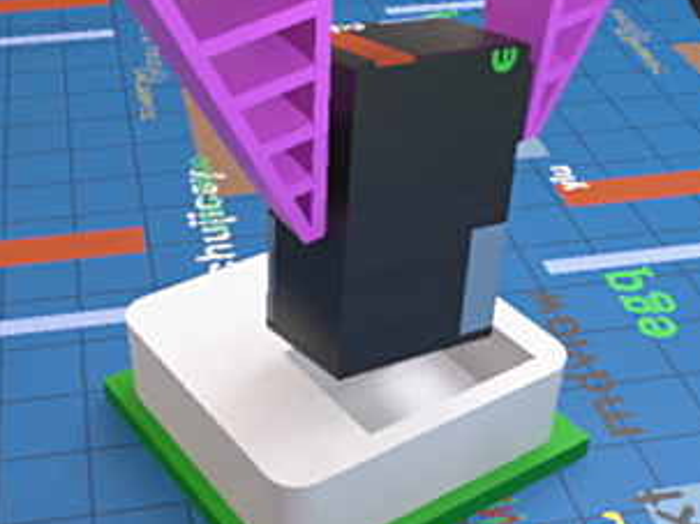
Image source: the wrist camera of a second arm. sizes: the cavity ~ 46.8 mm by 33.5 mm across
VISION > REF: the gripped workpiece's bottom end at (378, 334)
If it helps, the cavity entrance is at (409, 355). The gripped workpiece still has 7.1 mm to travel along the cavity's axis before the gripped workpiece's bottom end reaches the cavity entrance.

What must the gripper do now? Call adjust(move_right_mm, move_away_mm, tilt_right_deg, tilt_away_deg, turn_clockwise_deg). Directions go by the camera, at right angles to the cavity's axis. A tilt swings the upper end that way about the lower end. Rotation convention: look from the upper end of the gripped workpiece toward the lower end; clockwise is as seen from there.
adjust(7.3, 2.4, -1, -11, 0)
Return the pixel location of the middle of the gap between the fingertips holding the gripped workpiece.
(405, 168)
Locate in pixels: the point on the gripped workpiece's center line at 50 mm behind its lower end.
(396, 109)
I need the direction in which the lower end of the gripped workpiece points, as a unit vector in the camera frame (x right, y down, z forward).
[-0.03, 0.86, 0.51]
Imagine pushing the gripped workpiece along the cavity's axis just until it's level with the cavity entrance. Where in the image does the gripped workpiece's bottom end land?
(376, 359)
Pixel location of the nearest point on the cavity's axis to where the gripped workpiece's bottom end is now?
(411, 330)
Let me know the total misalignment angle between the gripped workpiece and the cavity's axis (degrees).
11°
